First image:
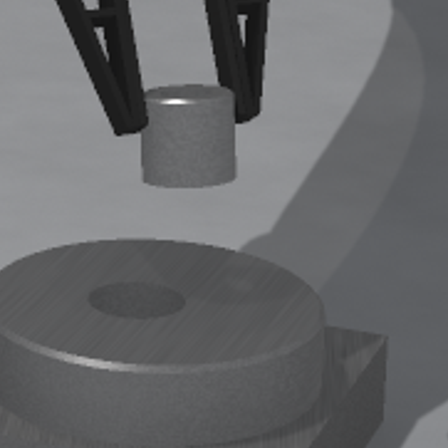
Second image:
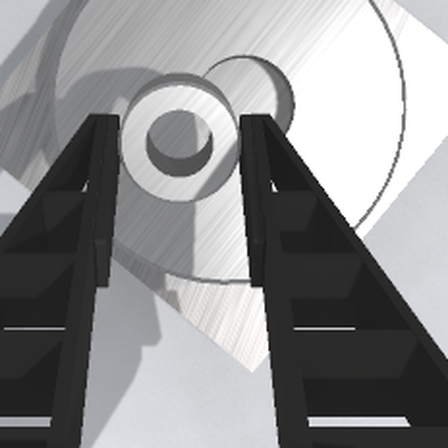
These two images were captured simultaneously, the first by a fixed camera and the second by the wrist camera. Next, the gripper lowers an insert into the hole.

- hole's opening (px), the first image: (136, 299)
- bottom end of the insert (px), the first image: (189, 178)
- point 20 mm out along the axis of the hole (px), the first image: (139, 222)
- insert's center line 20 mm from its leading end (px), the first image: (186, 97)
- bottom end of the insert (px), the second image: (179, 128)
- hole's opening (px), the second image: (244, 105)
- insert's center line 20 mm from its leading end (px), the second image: (179, 142)
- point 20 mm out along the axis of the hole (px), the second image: (248, 103)
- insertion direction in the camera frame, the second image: [0.02, -0.01, 1.00]
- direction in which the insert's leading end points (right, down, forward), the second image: [0.00, -0.15, 0.99]
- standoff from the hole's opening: 28.2 mm
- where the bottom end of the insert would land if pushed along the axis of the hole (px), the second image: (181, 128)
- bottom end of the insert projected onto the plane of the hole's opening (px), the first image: (185, 286)

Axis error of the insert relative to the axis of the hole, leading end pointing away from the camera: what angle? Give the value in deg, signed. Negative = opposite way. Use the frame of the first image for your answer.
-7.4

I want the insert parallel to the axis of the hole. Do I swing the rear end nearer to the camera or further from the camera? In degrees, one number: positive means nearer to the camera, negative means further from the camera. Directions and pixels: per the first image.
7.4

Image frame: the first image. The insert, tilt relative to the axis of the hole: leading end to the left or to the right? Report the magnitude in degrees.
right, 3.9 degrees

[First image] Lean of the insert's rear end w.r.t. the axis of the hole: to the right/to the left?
left

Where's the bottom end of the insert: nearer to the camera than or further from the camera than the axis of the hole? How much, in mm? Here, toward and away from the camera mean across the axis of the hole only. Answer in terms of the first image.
further, 10.2 mm

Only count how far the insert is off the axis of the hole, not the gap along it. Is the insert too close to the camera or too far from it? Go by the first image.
Too far
